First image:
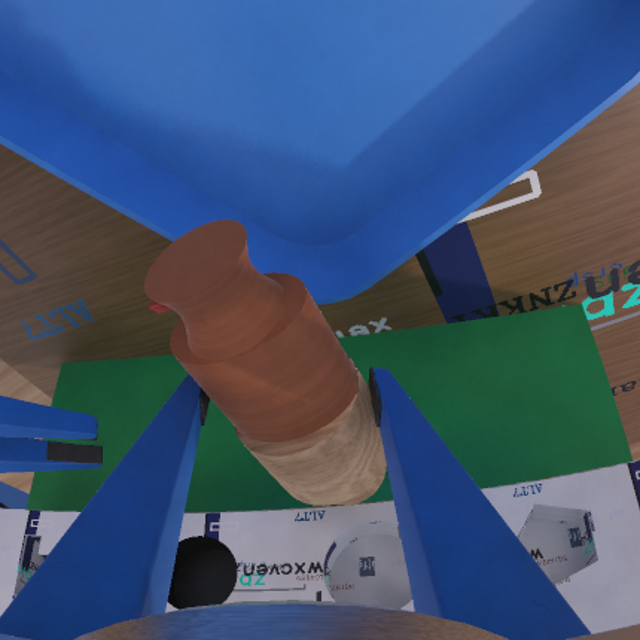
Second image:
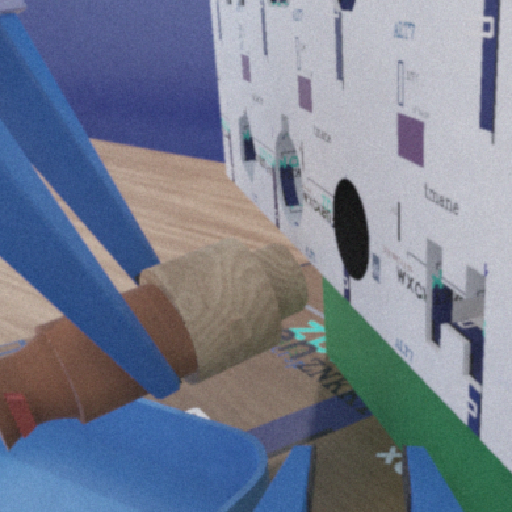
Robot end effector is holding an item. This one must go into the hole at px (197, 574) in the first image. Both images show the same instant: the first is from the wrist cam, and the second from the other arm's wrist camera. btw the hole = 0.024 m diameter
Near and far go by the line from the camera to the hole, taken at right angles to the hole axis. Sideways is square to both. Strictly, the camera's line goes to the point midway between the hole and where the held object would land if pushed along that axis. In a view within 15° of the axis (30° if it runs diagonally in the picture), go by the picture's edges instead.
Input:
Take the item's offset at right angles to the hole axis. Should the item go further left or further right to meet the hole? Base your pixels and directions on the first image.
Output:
left

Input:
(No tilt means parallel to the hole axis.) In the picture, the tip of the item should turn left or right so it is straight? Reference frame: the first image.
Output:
left

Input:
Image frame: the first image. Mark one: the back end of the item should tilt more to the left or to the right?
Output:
right

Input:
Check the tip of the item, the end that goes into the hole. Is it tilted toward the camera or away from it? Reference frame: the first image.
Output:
Toward the camera

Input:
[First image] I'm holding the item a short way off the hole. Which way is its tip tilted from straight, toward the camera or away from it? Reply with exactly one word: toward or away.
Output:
toward
